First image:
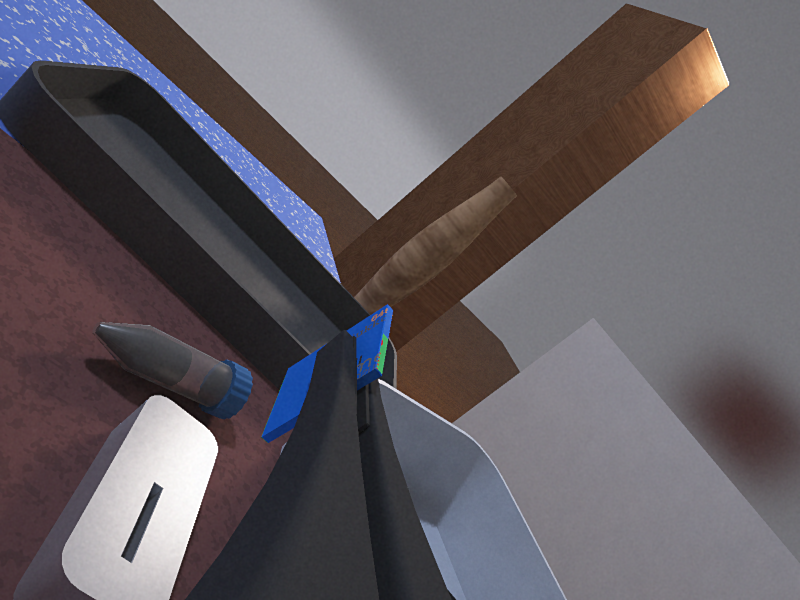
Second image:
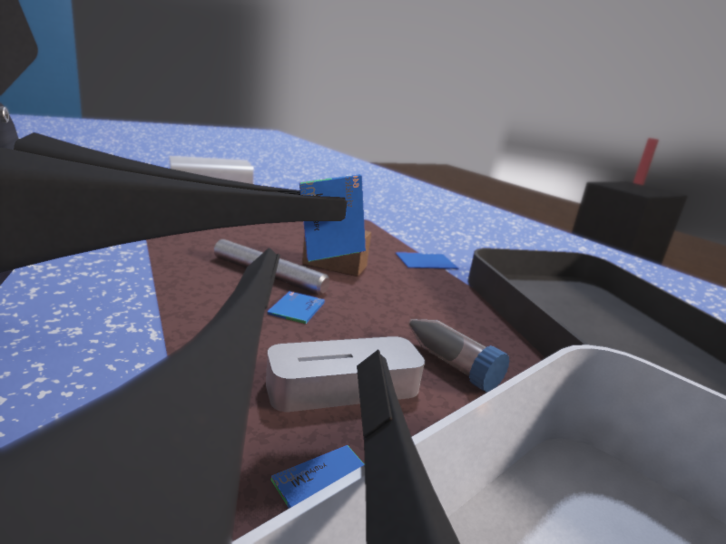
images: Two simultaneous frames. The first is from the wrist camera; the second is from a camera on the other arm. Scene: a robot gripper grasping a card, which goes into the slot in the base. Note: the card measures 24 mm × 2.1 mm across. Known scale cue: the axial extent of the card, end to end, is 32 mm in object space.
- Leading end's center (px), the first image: (278, 403)
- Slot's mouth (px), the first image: (143, 519)
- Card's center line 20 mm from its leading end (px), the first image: (343, 363)
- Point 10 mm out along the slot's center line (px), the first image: (170, 497)
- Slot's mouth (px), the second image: (325, 357)
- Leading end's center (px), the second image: (336, 255)
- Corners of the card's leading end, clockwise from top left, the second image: (307, 259), (364, 249), (365, 251), (308, 261)
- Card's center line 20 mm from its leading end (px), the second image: (333, 208)
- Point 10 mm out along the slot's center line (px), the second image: (328, 337)
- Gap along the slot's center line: 48.0 mm
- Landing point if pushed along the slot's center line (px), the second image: (325, 356)
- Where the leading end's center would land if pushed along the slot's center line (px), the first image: (140, 516)

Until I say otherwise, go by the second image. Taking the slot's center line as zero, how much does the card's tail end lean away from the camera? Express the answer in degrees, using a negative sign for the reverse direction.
-6

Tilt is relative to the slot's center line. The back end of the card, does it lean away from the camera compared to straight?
No

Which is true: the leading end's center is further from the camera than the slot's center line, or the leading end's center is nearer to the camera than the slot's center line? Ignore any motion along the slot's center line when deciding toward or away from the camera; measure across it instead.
Further

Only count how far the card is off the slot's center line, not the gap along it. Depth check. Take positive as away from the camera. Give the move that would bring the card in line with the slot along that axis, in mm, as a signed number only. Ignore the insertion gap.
-1.0

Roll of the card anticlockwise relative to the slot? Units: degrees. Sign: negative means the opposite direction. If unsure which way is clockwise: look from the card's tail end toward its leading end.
0

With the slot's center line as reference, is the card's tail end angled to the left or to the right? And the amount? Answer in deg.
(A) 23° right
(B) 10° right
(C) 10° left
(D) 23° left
C

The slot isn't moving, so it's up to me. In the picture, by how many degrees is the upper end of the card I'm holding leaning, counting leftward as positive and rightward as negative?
10°
